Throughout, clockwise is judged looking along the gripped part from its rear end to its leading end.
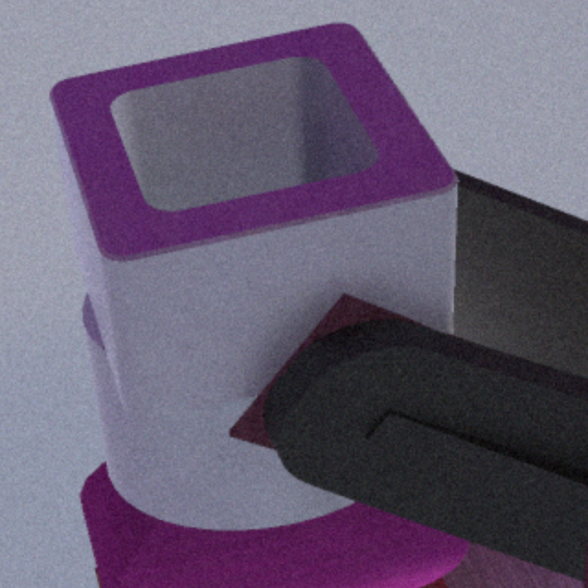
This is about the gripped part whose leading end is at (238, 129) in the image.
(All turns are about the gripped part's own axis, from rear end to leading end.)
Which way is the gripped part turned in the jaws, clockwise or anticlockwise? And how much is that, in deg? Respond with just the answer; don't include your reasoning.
anticlockwise, 4°
